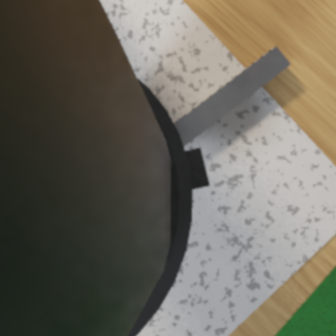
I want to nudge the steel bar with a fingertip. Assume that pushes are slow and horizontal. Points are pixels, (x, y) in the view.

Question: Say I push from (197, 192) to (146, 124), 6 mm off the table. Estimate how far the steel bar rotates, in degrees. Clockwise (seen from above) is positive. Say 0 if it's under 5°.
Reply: 29
